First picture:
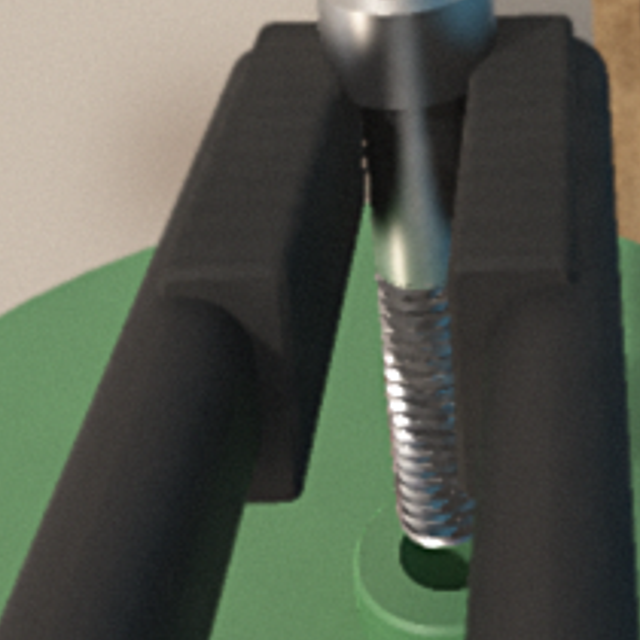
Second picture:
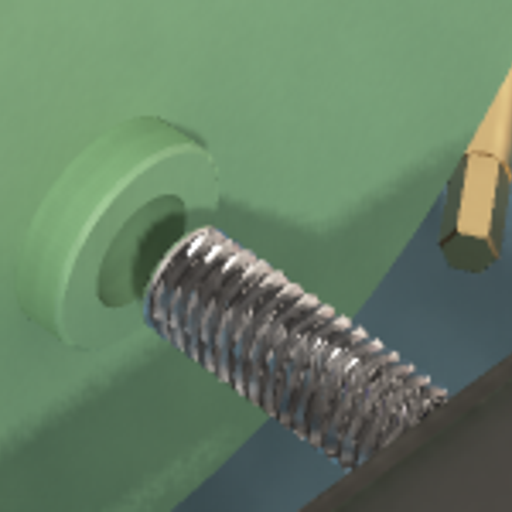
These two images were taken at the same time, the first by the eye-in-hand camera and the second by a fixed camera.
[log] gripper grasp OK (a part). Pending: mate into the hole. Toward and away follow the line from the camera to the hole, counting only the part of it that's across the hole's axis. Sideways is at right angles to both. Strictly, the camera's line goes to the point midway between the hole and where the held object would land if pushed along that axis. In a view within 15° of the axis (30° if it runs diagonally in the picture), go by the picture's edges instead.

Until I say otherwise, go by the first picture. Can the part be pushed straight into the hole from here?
Yes. It's lined up and straight, so guide it straight in.

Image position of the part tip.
[448, 510]

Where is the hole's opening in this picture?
[453, 546]

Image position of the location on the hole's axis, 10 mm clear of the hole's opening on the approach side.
[444, 437]

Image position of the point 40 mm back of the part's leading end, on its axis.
[409, 40]

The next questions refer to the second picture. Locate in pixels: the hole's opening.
[141, 251]

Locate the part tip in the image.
[179, 275]

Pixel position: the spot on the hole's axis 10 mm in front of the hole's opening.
[258, 334]

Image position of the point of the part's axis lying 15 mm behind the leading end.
[359, 403]

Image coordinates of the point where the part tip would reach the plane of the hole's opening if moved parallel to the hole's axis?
[142, 249]

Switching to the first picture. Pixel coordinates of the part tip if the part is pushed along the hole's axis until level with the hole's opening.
[451, 545]
